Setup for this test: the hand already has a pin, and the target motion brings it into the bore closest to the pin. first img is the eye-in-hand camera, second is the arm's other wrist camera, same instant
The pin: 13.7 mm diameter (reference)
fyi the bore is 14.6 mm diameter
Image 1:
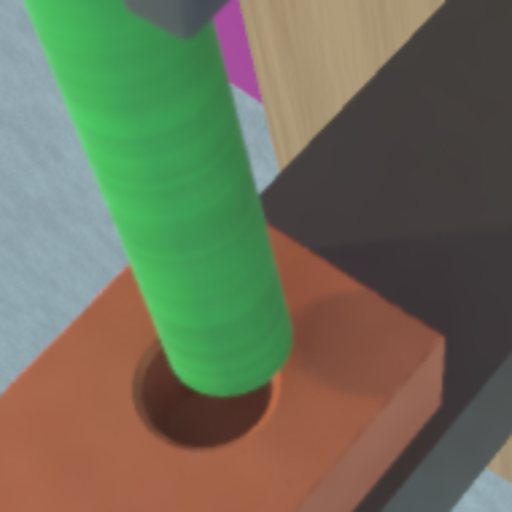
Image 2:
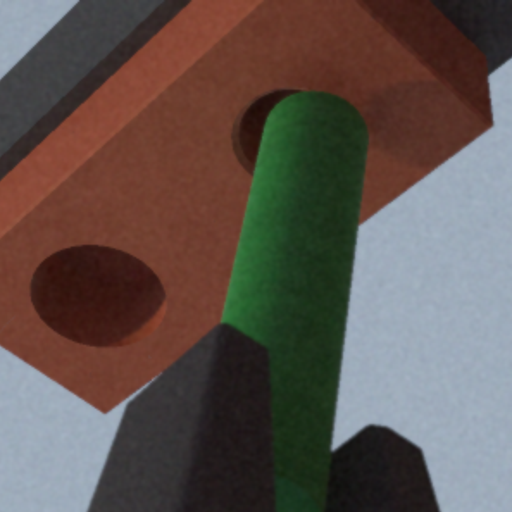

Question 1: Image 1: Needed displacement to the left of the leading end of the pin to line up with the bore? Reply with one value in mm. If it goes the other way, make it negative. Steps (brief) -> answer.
Tip at (230, 340), bore at (206, 383)
Gap along the axis ≈ 3.6 mm
Pushed straight in, it lands at (233, 356)
Its miss has a component of 32.4 px to the right
Scale that way ≈ 9.14 px/mm
Offset = 32.4 / 9.14 = 3.5 mm
=> +3.5
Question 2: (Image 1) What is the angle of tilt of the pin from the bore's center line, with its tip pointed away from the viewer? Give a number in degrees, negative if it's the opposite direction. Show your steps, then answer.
If it were straight, the pin would be seen about 30° from end-on
It's seen about 34° from end-on
Its rear end leans 34 - 30 = 4° away from the viewer, so its tip points toward the viewer
=> -4
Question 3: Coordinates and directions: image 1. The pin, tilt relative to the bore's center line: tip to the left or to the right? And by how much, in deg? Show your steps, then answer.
Tip at (230, 340)
30 mm back along its center line: (172, 164)
If it were straight, that would be at (197, 177)
The difference has a component of 21.6 px to the left
At about 11.16 px/mm, that's 21.6 / 11.16 = 1.9 mm
Its rear end leans asin(1.9 / 30) = 4° that way, so its tip points to the right
=> right, 4 deg
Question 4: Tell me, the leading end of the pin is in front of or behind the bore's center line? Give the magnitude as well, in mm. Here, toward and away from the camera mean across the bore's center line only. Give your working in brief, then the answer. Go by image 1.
Image 1: tip at (230, 340), bore at (206, 383)
Image 2: tip at (316, 137), bore at (292, 139)
Let g be the gap along the axis, d the offset away from image 1's camera, and s the offset to the right in image 1
s ≈ 3.5 mm
In image 1 it looks 3.9 mm out along the axis: 0.47 g + 0.88 d - 0.02 s = 3.9
In image 2 it looks -0.4 mm out along the axis: 0.58 g - 0.81 d - 0.13 s = -0.4
Solving: g = 3.7 mm, d = 2.6 mm
=> behind, 2.6 mm
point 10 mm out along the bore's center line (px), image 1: (195, 338)
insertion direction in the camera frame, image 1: [0.07, 0.50, 0.86]
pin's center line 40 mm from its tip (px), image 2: (282, 332)
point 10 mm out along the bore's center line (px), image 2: (289, 185)
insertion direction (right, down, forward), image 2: [0.04, -0.72, 0.69]
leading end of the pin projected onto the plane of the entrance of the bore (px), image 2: (316, 121)
